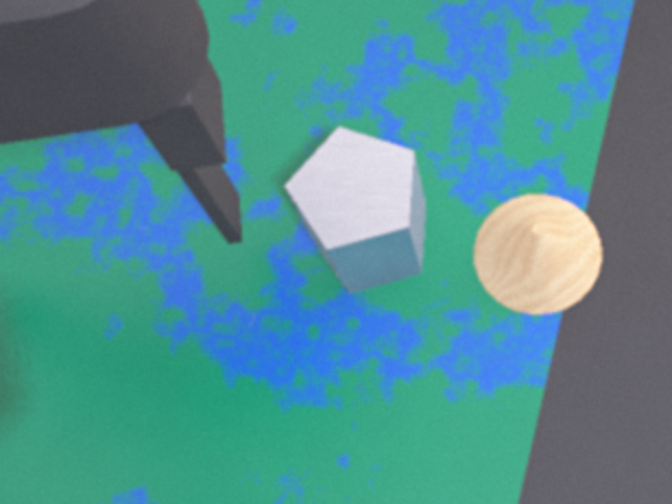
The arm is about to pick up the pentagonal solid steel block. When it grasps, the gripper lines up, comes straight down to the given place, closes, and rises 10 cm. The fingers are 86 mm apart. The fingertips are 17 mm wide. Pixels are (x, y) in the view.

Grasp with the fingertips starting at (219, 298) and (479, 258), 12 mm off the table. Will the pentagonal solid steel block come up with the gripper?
Yes.
